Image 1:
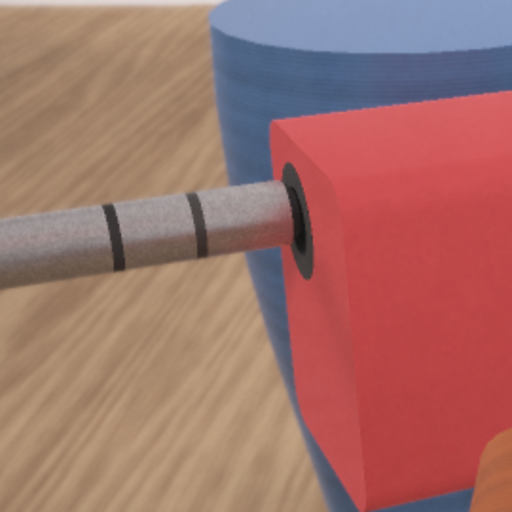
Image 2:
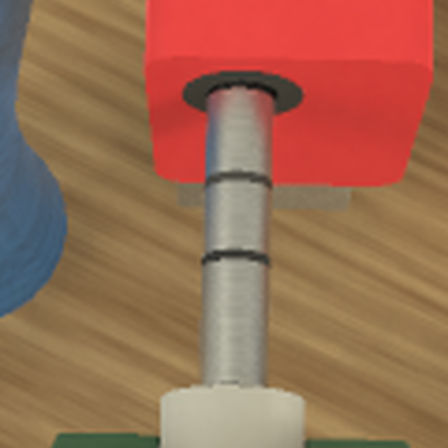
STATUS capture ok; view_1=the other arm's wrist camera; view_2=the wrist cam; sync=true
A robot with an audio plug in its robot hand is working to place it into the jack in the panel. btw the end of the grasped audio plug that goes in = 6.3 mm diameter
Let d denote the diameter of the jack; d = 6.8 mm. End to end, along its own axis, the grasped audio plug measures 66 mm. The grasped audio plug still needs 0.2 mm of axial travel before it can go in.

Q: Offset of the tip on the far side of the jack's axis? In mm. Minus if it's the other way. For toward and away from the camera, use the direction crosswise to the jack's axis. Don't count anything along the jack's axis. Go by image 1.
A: 0
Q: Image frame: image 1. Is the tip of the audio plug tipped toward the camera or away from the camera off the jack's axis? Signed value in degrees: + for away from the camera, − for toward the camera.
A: 0
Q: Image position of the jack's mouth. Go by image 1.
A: [297, 221]
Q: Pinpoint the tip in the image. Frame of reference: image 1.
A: [294, 211]
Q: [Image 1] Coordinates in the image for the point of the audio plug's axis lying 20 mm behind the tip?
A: [78, 243]
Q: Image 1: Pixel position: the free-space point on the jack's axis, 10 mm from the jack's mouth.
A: [192, 237]
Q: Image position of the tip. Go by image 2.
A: [240, 92]
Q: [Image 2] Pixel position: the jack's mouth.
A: [242, 95]
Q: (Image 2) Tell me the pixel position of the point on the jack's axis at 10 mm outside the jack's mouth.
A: [240, 194]
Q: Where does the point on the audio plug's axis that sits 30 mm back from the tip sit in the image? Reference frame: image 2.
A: [233, 401]
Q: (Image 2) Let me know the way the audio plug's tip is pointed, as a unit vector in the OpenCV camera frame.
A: [0.03, -0.98, 0.20]
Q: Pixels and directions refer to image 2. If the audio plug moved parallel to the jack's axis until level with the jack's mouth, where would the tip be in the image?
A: [240, 90]
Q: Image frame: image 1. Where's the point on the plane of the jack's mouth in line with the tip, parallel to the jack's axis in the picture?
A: [296, 210]
